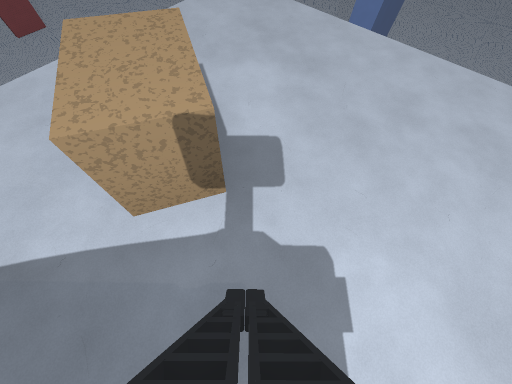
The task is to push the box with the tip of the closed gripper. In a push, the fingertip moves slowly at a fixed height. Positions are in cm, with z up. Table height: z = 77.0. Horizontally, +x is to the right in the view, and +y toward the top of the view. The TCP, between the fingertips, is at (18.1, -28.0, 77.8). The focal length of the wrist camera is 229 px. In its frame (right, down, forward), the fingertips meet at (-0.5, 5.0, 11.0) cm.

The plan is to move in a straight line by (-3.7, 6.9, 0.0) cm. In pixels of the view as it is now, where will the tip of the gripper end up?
(187, 174)

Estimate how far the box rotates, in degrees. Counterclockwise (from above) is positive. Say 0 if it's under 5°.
0
